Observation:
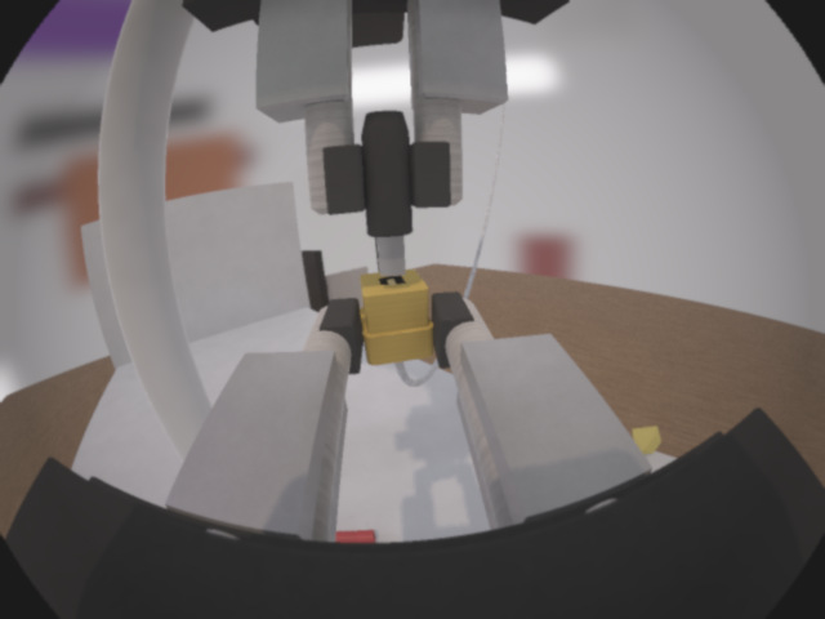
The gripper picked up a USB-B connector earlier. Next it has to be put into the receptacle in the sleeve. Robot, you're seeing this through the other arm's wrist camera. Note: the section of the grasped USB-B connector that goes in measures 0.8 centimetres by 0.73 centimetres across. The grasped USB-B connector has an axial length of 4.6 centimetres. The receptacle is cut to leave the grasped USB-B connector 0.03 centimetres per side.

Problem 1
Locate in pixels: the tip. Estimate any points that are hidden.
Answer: (391, 272)
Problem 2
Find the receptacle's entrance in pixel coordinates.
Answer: (391, 280)
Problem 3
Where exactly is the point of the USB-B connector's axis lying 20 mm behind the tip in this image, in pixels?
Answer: (388, 205)
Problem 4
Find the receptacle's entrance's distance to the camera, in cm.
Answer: 9.4 cm
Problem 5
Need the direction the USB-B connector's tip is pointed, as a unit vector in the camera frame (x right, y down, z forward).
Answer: [0.03, 0.90, 0.43]
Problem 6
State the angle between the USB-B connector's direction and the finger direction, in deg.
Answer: 0.0
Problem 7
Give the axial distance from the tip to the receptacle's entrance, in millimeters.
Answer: 4.5
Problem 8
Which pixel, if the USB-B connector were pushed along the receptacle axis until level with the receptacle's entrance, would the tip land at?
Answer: (392, 286)
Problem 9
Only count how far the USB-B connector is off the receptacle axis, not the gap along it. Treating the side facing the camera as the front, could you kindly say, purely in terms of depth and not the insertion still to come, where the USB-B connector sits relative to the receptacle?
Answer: In front of it
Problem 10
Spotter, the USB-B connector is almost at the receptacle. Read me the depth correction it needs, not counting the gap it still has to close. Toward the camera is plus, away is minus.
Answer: -5.3 mm
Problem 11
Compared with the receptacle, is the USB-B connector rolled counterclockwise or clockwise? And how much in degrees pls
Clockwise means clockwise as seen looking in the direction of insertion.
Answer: 3.5° clockwise
